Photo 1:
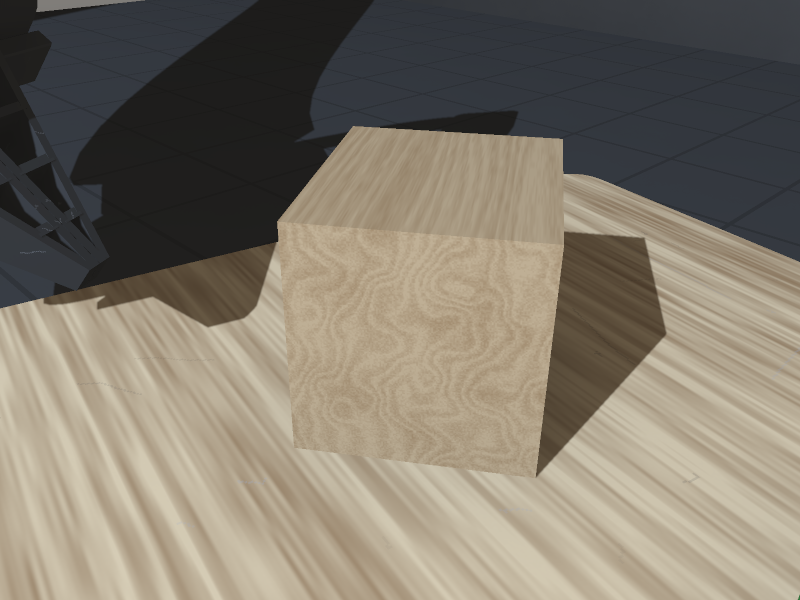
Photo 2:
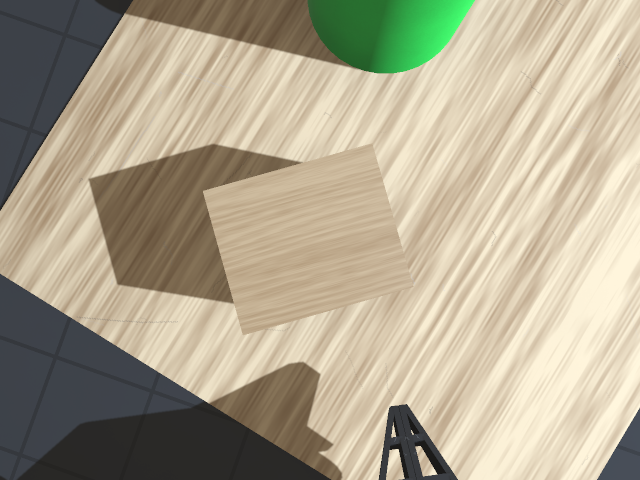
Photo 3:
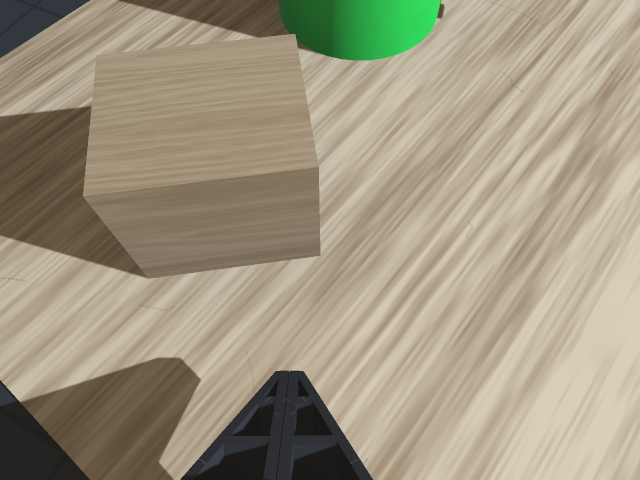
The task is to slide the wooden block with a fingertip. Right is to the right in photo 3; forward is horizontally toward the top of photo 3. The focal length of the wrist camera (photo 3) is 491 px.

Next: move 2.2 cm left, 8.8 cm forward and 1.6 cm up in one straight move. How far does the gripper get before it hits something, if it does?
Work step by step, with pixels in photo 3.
Path of the gripper's tip: [290, 382] to [229, 113]
Height above the table: 3.4 cm to 5.0 cm
After 5.5 cm, a finger hits the wooden block at [238, 200].
Answer: About 5.5 cm

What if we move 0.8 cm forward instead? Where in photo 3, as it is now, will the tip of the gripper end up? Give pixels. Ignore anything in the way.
[290, 356]

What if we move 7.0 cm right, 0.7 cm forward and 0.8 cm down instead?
[519, 364]
